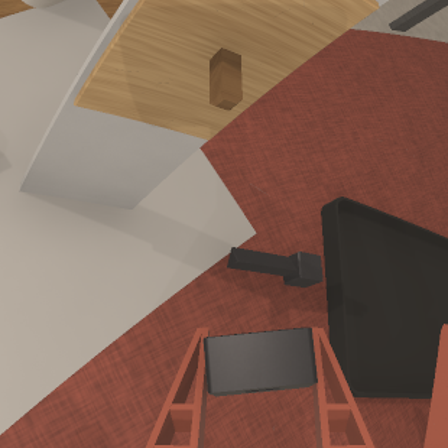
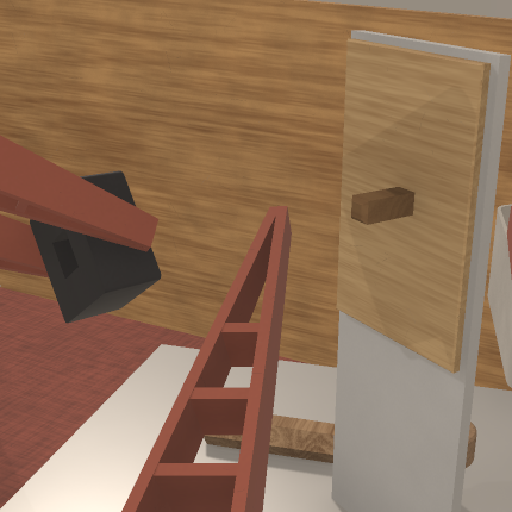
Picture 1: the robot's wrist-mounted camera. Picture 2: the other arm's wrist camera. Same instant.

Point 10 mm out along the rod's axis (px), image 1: (226, 128)
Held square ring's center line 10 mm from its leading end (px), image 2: (83, 250)
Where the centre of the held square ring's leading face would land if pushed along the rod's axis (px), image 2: (365, 196)
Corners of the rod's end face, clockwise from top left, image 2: (351, 201), (361, 205), (360, 220), (351, 215)
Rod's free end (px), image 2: (356, 210)
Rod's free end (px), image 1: (226, 105)
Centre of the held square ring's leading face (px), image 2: (120, 242)
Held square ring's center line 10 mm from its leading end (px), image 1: (261, 374)
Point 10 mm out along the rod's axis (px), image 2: (332, 215)
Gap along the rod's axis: 8.21 cm
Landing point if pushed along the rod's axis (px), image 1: (246, 100)

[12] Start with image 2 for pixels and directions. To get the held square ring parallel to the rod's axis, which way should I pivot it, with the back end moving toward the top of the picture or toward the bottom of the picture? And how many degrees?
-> 1° up

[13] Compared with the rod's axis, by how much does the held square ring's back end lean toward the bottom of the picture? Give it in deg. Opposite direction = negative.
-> 1

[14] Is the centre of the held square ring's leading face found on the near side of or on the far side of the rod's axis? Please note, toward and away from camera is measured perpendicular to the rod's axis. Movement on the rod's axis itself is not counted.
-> Near side

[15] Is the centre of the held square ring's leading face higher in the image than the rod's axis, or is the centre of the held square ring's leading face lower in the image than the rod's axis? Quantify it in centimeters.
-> 0.39 cm higher
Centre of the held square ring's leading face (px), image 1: (257, 339)
